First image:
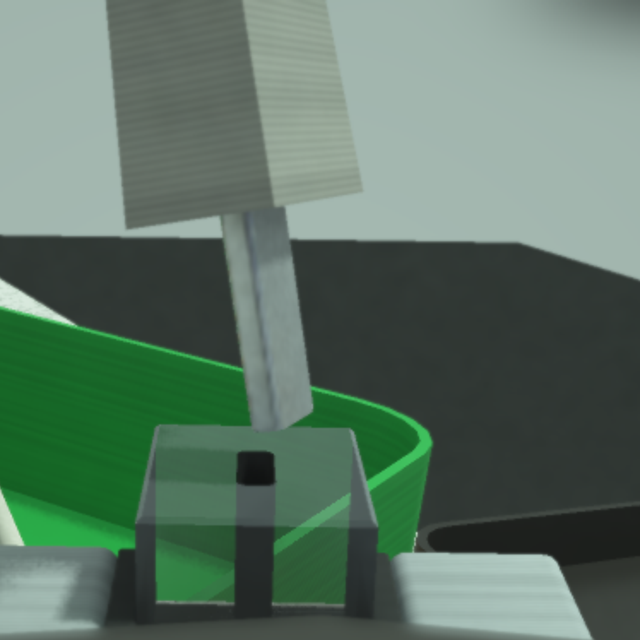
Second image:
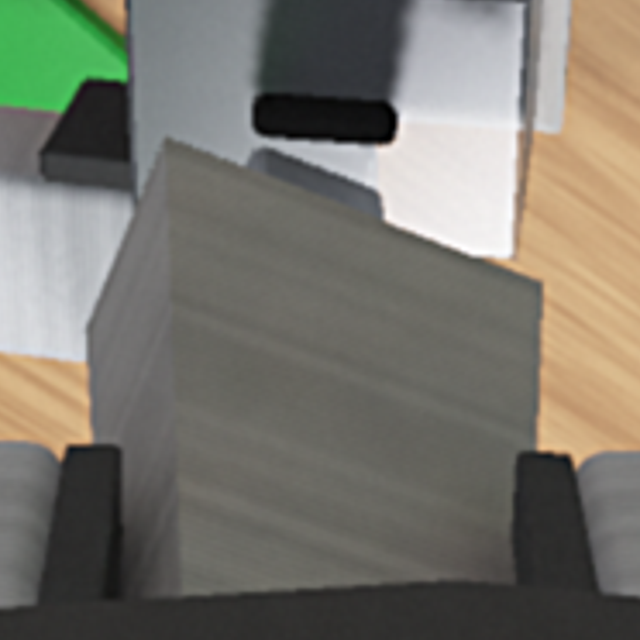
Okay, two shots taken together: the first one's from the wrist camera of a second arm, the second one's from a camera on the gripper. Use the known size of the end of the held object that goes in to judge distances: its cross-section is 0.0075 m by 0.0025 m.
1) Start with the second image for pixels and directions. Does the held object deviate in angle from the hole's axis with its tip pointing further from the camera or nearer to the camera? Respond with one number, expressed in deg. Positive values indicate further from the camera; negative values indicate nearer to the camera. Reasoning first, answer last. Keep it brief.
Tip at [313, 186]
30 mm back along its center line: [315, 451]
If it were straight, that would be at [219, 548]
The difference has a component of 107.5 px nearer to the camera
At about 18.51 px/mm, that's 107.5 / 18.51 = 5.8 mm
Its tail end leans asin(5.8 / 30) = 11° that way, so its tip points further from the camera
Final answer: 11
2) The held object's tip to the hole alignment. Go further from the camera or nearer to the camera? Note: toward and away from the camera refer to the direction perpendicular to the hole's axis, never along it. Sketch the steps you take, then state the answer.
The second image: tip at [313, 186], hole at [324, 119]
The first image: tip at [283, 421], hole at [255, 467]
Let g be the gap along the axis, d the offset away from the second image's camera, and s the offset to the right in the second image
s ≈ 0.3 mm
In the second image it looks 3.5 mm out along the axis: 0.51 g + 0.86 d = 3.5
In the first image it looks 3.4 mm out along the axis: 0.94 g - 0.06 d + 0.32 s = 3.4
Solving: g = 3.6 mm, d = 1.9 mm
Final answer: nearer
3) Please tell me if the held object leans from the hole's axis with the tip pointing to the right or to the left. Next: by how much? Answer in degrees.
left, 5 degrees
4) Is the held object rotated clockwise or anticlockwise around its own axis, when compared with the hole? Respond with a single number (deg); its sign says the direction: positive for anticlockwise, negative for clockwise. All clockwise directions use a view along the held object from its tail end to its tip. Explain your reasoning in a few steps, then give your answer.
Across its tip, its midline runs from [246, 160] to [379, 212]
Matched to the hole, that would run from [241, 185] to [384, 187]
So it's rolled about 22° clockwise
Final answer: -22
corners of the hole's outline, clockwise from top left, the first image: [236, 450], [273, 451], [276, 486], [236, 485]
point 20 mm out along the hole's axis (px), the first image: [262, 189]
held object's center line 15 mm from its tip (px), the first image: [253, 210]
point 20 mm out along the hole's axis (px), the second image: [268, 332]
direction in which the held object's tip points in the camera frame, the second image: [-0.03, -0.43, 0.90]
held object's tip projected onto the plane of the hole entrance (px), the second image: [322, 151]
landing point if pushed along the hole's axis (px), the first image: [282, 468]
